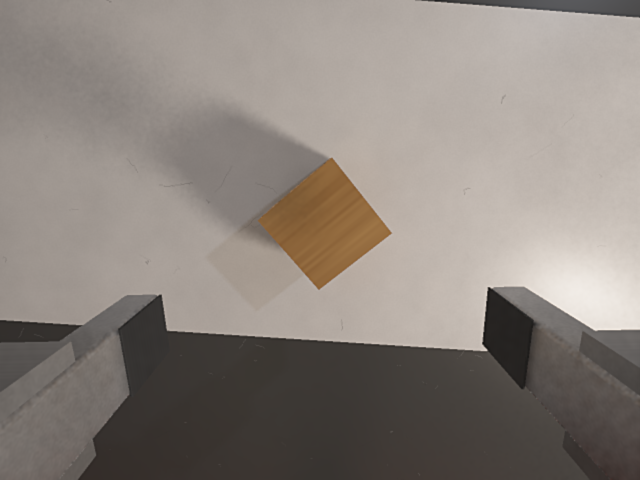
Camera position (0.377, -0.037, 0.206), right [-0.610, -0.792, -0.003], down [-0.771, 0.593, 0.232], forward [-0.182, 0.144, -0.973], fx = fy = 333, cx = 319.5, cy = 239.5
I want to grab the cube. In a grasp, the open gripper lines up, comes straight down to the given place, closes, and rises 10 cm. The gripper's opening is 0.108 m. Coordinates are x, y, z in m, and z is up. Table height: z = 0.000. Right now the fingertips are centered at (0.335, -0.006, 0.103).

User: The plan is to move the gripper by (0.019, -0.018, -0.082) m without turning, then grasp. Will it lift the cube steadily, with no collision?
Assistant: Yes

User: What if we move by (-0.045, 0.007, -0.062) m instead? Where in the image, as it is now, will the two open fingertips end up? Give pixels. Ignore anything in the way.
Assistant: (264, 336) and (462, 332)

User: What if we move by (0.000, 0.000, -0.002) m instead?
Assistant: (168, 320) and (481, 313)

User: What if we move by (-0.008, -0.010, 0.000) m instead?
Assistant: (205, 323) and (523, 317)

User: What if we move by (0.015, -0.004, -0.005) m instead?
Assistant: (149, 278) and (463, 271)
